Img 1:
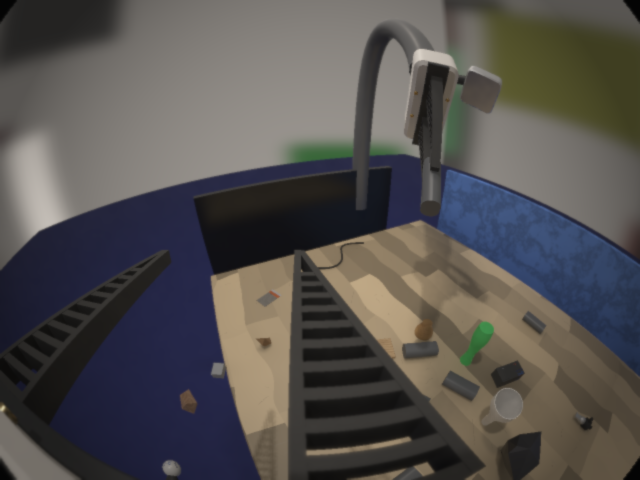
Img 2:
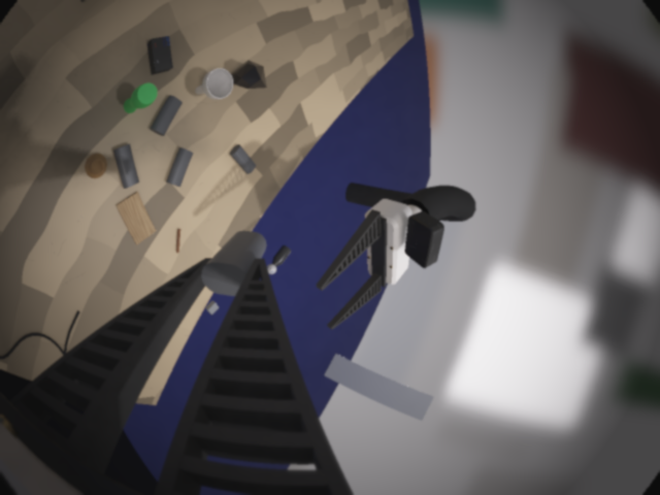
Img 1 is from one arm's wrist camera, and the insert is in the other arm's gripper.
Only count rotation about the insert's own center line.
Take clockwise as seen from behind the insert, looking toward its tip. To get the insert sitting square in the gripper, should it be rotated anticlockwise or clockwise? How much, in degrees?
7° anticlockwise
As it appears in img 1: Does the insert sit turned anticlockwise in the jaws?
yes
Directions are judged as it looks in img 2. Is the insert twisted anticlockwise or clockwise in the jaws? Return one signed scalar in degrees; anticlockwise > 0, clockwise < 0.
-7
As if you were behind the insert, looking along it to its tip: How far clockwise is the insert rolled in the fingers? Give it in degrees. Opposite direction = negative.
7
